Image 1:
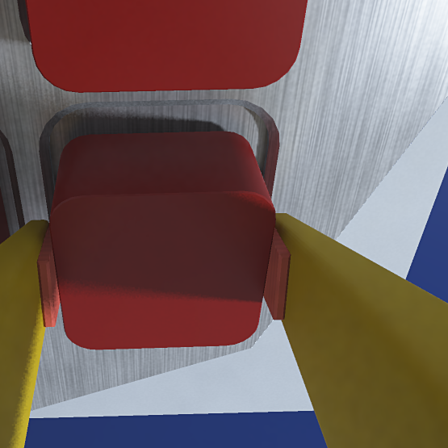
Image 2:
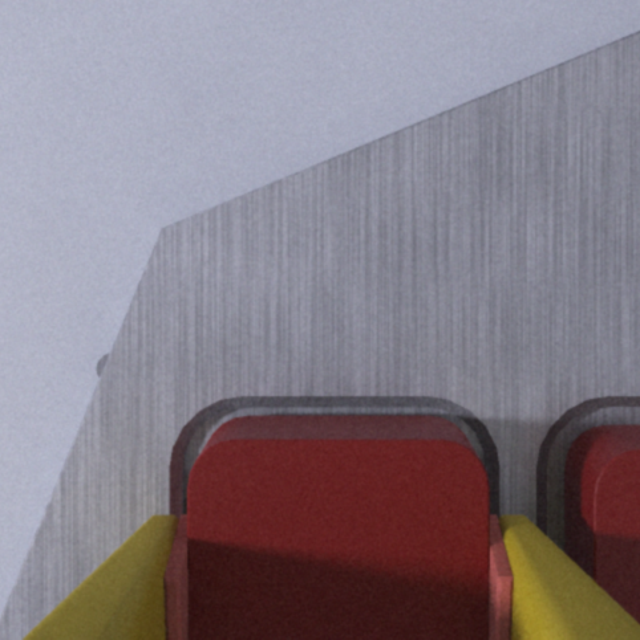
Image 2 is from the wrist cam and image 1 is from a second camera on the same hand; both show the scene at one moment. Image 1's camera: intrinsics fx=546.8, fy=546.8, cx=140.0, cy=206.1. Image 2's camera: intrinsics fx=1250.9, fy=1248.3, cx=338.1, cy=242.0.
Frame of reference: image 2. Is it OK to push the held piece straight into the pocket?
Yes. It's lined up and straight, so push it straight in.
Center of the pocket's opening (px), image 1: (159, 203)
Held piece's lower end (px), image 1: (156, 211)
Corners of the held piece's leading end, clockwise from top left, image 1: (57, 134), (255, 129), (237, 275), (74, 279)
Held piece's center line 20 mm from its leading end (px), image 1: (161, 272)
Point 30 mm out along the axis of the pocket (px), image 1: (167, 302)
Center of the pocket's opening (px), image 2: (334, 561)
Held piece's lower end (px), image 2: (338, 548)
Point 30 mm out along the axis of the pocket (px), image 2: (335, 622)
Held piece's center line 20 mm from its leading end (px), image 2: (338, 585)
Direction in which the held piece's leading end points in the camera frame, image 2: [0.00, -0.01, 1.00]
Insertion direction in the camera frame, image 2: [-0.01, -0.01, 1.00]
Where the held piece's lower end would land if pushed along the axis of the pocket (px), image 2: (338, 548)
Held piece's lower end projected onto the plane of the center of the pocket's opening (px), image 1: (156, 211)

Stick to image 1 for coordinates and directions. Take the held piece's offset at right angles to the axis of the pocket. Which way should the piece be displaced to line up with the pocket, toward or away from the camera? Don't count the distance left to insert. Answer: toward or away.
toward

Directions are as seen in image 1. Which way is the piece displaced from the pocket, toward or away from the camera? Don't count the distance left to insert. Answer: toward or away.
away
